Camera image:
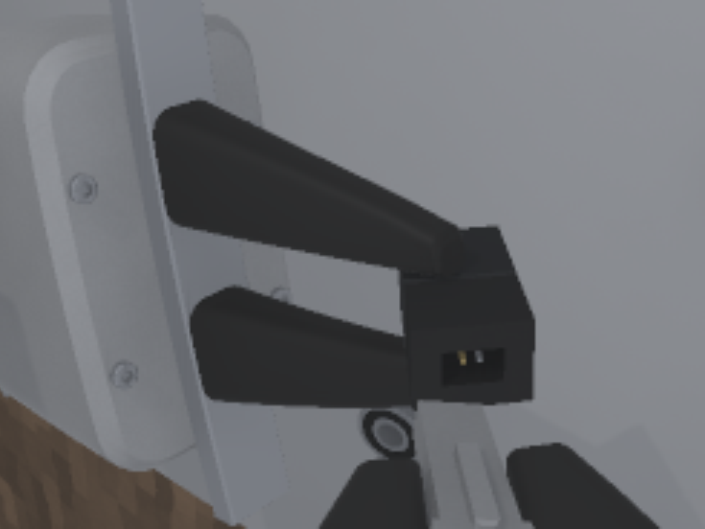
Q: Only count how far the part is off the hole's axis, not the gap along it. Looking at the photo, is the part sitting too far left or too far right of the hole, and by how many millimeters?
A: Too far left, 4 mm
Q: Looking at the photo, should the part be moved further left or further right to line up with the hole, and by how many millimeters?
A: Further right, 4 mm
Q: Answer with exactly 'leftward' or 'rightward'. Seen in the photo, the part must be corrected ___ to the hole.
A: rightward
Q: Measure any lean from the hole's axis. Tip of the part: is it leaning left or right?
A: Left.
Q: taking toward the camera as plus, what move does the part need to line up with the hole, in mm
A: -1 mm
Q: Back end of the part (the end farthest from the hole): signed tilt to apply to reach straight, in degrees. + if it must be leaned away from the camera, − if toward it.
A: 10°
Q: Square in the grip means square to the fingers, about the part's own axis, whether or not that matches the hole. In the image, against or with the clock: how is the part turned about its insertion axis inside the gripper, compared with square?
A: with the clock
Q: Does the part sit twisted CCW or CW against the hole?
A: It sits twisted 10° CW.
